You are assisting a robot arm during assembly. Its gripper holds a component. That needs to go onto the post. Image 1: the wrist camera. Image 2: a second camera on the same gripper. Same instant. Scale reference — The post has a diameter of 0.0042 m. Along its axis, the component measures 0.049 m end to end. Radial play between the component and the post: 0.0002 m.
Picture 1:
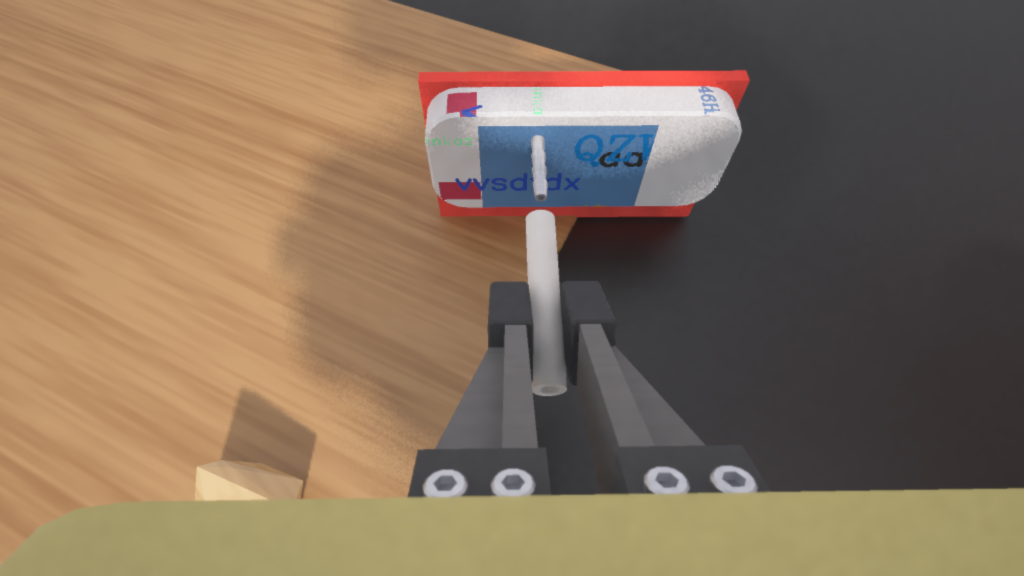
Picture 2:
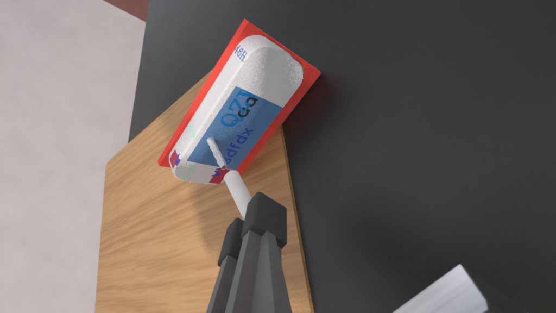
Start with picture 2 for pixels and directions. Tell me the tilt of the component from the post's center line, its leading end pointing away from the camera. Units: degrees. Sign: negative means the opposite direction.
0

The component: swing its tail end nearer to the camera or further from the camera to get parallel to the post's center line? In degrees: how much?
0°

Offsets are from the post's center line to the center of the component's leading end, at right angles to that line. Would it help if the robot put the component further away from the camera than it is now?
No

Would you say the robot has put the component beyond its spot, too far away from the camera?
Yes
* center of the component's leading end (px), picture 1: (540, 218)
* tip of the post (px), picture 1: (540, 197)
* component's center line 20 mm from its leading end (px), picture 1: (543, 280)
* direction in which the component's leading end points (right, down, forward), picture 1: [-0.02, -0.85, 0.52]
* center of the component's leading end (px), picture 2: (231, 175)
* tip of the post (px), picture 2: (224, 167)
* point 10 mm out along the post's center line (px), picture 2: (231, 181)
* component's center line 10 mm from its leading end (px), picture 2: (238, 190)
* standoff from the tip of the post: 5.2 mm
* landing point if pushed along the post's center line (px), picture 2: (227, 168)
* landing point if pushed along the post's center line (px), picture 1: (539, 203)
